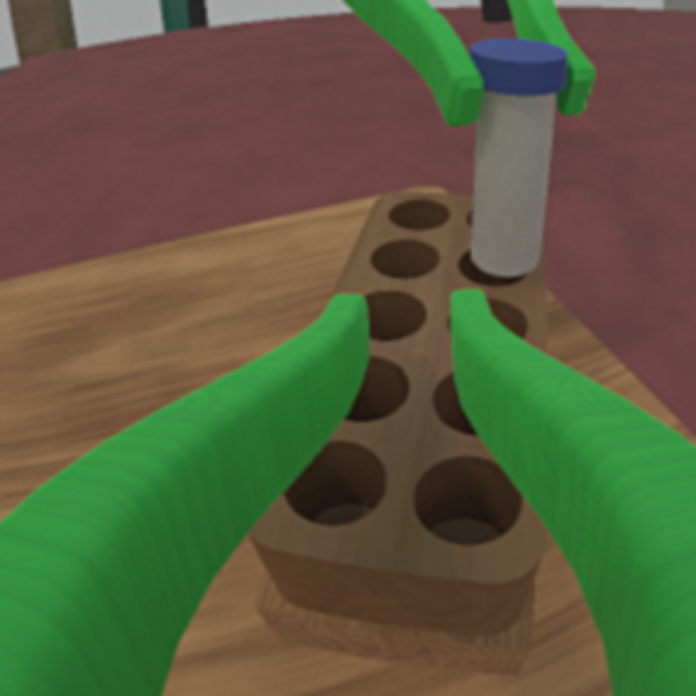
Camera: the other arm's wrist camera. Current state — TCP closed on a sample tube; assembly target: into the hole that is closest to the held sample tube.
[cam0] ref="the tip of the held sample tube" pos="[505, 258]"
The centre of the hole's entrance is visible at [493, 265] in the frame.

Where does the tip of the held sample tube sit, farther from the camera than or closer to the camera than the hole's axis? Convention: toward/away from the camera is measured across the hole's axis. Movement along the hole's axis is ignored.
Closer

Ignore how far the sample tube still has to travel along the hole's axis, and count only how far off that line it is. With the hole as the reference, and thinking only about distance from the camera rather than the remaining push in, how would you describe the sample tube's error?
Closer to the camera than the target
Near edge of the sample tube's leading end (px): [504, 276]
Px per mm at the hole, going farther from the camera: 1.8
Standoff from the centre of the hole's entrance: 5.8 mm
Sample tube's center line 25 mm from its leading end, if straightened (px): [510, 187]
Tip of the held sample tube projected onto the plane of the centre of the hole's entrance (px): [504, 273]
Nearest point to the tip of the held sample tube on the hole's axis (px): [494, 250]
